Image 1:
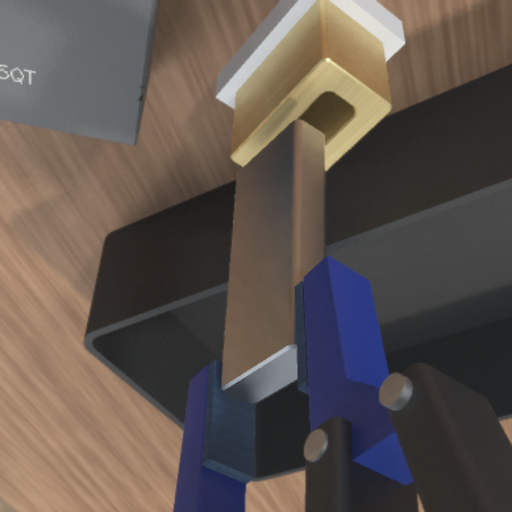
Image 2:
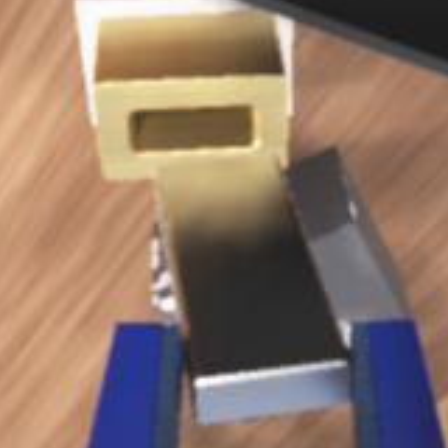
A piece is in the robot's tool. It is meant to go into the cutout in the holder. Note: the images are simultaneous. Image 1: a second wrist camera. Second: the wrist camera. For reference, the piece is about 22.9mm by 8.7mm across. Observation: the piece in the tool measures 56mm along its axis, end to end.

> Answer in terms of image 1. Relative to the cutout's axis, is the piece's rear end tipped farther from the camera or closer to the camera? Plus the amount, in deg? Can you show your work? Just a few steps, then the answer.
Tip at [279, 155]
50 mm back along its center line: [272, 348]
If it were straight, that would be at [277, 332]
The difference has a component of 17.3 px farther from the camera
At about 3.33 px/mm, that's 17.3 / 3.33 = 5.2 mm
Its rear end leans asin(5.2 / 50) = 6° that way, so its tip points closer to the camera
So: 6 deg farther
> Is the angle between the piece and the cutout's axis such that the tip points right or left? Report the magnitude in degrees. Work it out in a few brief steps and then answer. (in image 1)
Tip at [279, 155]
50 mm back along its center line: [272, 348]
If it were straight, that would be at [277, 332]
The difference has a component of 6.1 px left
At about 5.42 px/mm, that's 6.1 / 5.42 = 1.1 mm
Its rear end leans asin(1.1 / 50) = 1° that way, so its tip points right
So: 1 deg right
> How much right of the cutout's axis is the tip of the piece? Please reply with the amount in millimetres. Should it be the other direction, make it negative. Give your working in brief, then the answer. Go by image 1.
Tip at [279, 155], cutout at [309, 134]
Gap along the axis ≈ 7.8 mm
Pushed straight in, it lands at [280, 133]
Its miss has a component of 29.2 px left
Scale that way ≈ 4.38 px/mm
Offset = 29.2 / 4.38 = 6.7 mm
So: -6.7
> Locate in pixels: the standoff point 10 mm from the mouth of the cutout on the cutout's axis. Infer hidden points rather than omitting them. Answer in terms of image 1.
[309, 163]
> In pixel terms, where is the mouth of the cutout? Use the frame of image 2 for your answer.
[193, 130]
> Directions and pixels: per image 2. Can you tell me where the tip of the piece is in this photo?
[217, 179]
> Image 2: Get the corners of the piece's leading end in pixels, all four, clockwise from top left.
[155, 167], [276, 154], [276, 190], [158, 203]
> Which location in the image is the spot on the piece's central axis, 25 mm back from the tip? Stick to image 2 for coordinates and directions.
[239, 261]
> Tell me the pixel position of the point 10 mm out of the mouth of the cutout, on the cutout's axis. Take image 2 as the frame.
[194, 162]
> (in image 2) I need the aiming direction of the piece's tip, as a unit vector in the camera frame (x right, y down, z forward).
[-0.18, -0.64, 0.75]
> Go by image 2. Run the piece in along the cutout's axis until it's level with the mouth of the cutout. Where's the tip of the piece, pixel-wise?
[215, 154]
